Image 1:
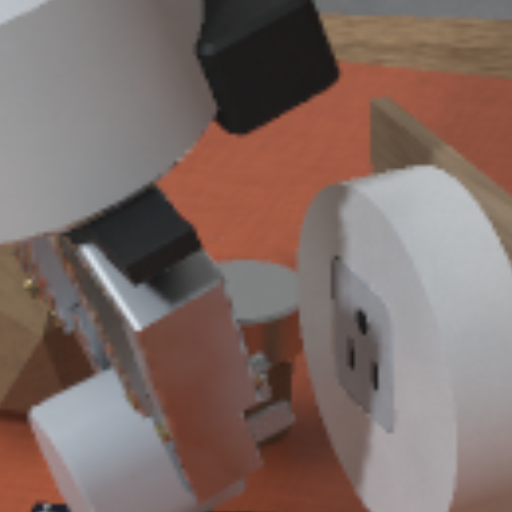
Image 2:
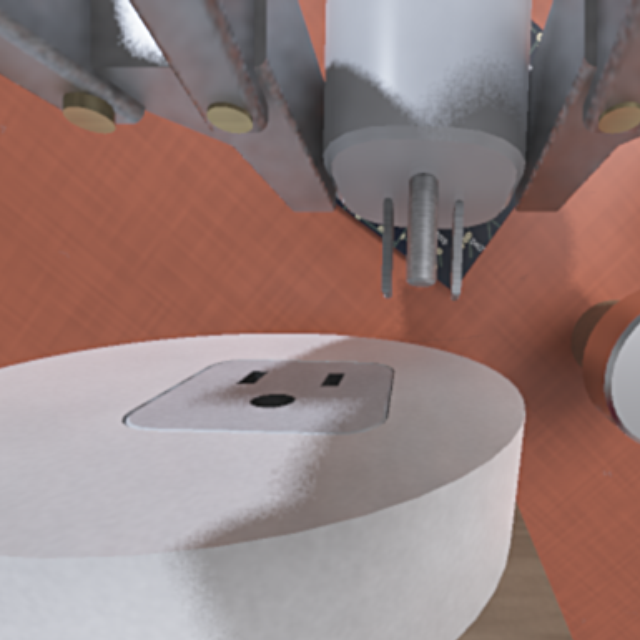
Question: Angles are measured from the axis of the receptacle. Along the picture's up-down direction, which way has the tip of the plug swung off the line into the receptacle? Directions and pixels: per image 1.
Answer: Upward

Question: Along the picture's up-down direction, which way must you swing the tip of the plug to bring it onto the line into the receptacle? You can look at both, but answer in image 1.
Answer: Downward

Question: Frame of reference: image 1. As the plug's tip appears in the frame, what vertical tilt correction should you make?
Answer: Tip tilted down

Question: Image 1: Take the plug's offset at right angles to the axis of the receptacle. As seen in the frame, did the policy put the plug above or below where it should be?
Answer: Below

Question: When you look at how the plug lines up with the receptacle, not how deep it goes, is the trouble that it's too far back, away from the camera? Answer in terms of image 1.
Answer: Yes

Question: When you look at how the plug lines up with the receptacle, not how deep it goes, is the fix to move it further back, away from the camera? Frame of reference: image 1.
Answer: No

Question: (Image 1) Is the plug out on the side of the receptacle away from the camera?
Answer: Yes

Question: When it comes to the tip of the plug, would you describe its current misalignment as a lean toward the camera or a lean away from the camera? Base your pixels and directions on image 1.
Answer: Toward
